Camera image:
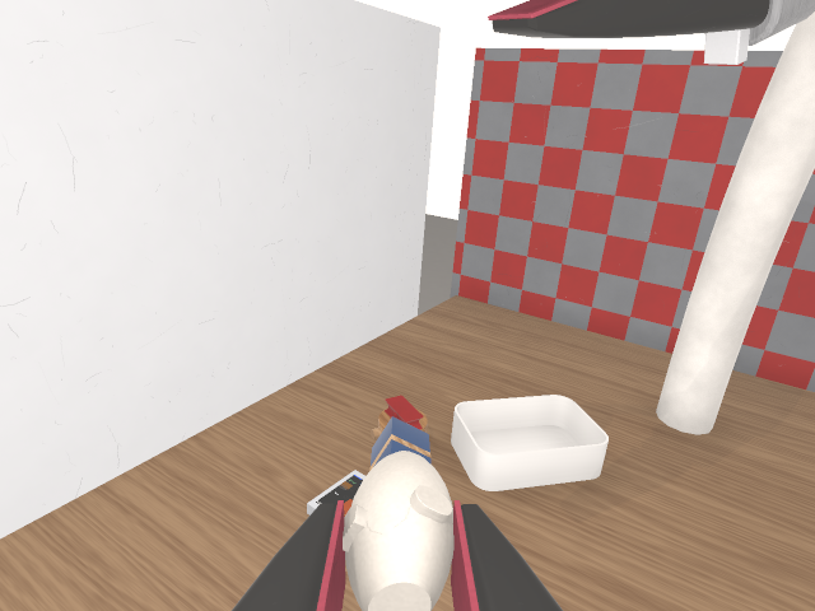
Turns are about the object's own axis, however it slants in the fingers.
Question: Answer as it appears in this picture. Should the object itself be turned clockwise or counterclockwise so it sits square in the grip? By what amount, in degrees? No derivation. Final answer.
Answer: 29° counterclockwise

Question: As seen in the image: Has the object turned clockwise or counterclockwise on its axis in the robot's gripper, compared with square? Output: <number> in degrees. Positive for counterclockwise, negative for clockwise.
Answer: -29

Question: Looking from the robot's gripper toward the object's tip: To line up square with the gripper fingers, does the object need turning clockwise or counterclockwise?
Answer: Counterclockwise

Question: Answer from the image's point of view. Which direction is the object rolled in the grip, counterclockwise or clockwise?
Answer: Clockwise
